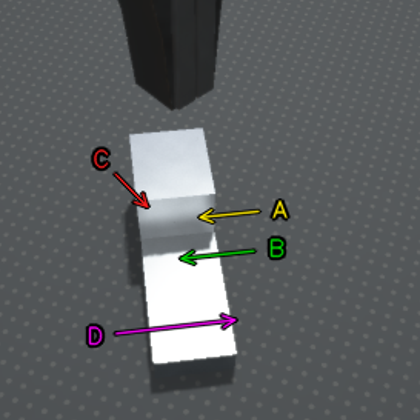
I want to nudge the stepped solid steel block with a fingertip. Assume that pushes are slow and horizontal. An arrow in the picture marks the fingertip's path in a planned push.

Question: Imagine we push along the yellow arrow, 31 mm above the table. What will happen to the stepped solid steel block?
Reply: It slides along with almost no turn.
